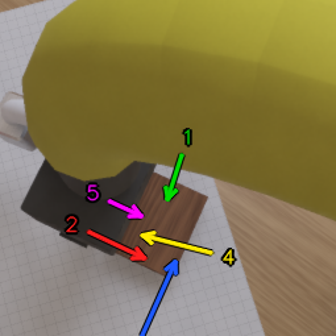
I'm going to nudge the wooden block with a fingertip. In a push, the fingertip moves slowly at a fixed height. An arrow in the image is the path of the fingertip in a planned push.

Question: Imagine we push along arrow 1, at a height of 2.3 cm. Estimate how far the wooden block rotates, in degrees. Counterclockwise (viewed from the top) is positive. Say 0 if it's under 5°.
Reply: 0
